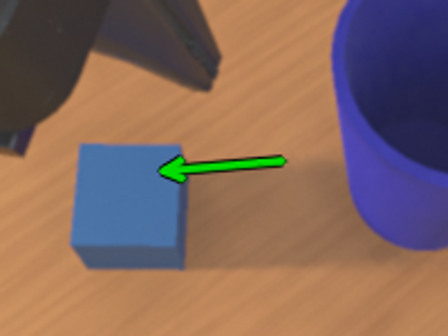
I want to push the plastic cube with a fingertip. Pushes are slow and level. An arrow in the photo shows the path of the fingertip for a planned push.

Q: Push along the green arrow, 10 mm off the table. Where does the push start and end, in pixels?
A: From [281, 161] to [163, 171]

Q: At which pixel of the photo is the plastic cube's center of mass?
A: [133, 208]

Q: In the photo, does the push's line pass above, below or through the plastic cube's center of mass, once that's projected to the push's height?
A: Above it

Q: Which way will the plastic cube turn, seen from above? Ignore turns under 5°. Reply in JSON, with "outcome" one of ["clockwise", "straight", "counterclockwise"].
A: {"outcome": "counterclockwise"}
